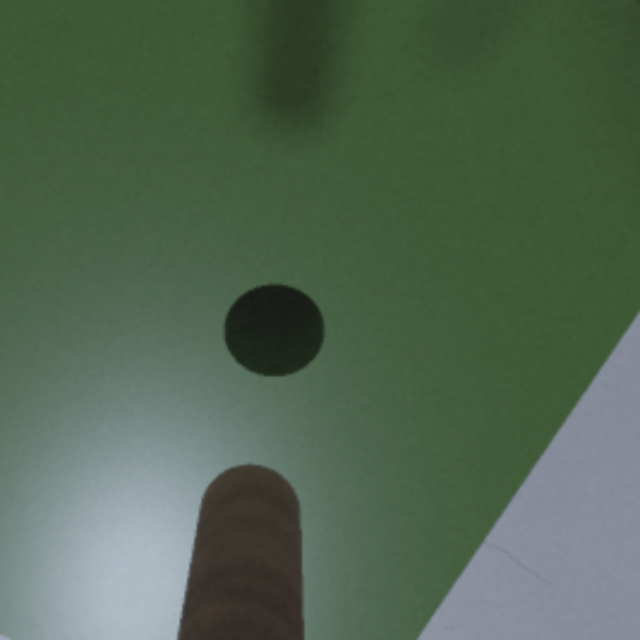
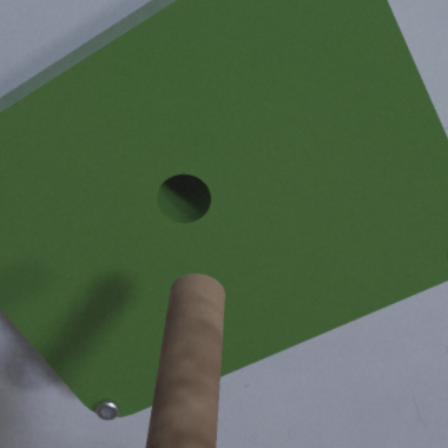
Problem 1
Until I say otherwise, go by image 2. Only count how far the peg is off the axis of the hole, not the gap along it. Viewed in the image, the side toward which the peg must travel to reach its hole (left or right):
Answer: Left
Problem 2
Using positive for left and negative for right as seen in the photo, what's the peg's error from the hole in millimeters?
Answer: -3 mm
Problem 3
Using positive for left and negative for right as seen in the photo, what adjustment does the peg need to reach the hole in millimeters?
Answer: +3 mm
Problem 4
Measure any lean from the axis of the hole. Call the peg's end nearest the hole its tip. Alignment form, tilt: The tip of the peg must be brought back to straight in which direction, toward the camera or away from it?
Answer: The tip must be brought back 10.9° away from the camera.
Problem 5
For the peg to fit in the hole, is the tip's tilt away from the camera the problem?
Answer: No
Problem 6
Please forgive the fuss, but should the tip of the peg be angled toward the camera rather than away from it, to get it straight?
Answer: No
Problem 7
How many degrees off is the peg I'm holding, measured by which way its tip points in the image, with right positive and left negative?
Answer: 4.5°
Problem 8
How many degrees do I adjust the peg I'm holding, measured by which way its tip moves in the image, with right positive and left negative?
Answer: -4.5°
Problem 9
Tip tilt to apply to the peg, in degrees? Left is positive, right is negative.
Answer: +4.5°
